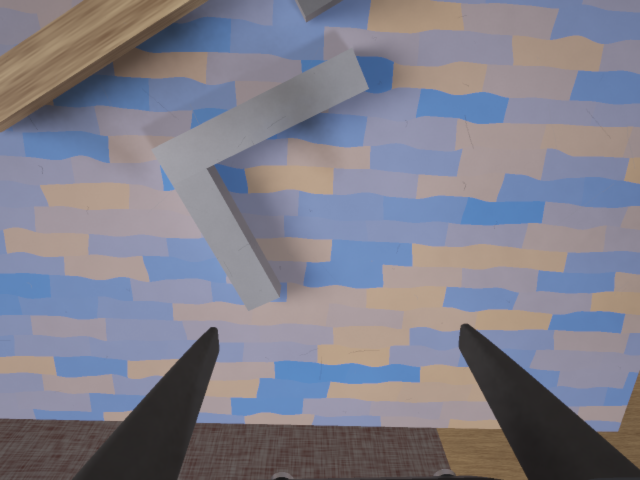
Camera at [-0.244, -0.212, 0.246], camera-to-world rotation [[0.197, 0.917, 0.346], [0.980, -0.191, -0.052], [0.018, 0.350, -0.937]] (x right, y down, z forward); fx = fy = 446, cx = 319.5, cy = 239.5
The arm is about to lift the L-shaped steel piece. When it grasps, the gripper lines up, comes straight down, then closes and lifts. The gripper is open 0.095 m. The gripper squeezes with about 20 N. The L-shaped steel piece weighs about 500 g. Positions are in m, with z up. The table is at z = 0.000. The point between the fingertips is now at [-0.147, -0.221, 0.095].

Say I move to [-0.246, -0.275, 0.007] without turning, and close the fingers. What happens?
A finger hits the L-shaped steel piece on the way in.
